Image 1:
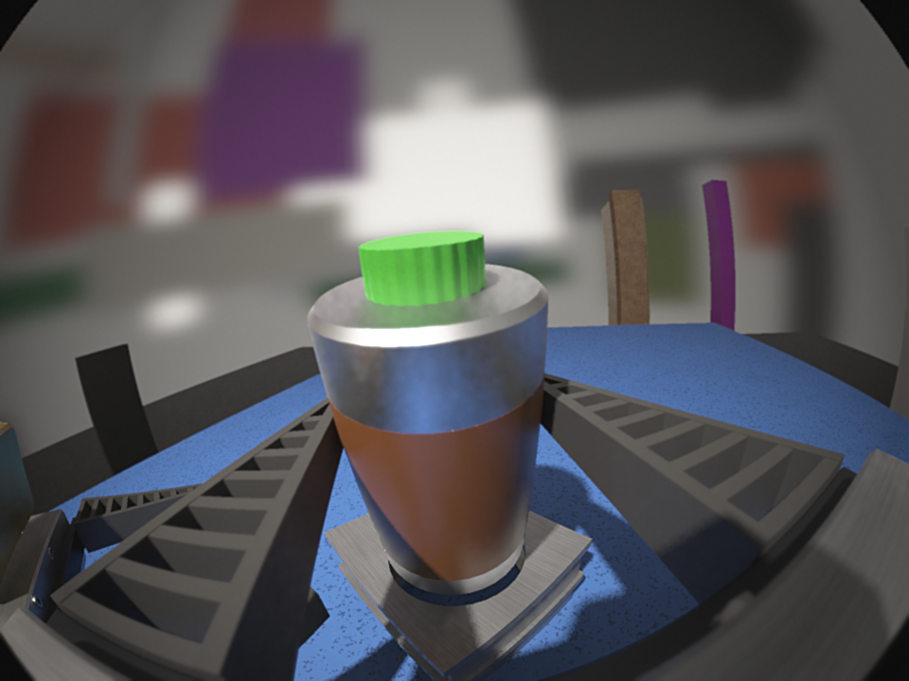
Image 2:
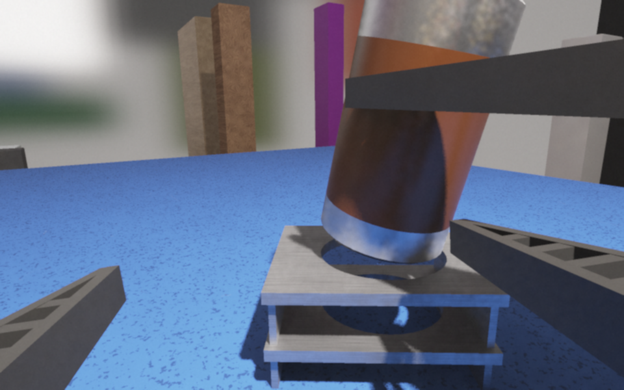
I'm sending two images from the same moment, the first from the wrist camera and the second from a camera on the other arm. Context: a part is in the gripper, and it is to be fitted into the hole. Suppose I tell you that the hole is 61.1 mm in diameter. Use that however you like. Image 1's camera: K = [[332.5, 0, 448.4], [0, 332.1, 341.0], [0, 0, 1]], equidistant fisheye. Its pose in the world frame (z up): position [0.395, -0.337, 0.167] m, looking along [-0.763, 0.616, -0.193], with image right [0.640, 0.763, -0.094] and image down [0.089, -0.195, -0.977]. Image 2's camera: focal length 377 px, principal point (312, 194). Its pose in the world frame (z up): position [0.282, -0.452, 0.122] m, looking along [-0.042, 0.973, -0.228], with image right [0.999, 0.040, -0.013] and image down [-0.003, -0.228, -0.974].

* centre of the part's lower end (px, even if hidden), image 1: (453, 534)
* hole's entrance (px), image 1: (456, 552)
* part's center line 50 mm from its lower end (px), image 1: (444, 455)
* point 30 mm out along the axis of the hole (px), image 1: (450, 503)
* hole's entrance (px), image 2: (382, 252)
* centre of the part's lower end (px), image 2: (379, 232)
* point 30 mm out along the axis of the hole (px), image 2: (383, 193)
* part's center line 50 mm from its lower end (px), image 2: (406, 133)
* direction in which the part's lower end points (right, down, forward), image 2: [-0.17, 0.92, 0.36]
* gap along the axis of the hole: 10.2 mm
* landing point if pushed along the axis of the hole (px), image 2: (379, 251)
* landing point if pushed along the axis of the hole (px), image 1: (455, 549)
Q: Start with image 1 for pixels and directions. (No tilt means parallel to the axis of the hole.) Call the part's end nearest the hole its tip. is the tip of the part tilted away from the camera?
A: yes
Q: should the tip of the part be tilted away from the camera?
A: no
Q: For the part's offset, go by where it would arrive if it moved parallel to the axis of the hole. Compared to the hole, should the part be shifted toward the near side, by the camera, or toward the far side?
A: Toward the near side, 1.5 mm.
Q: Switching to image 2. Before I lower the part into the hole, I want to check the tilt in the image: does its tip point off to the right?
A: No
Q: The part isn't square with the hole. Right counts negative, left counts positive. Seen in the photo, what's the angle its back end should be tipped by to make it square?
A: 12°
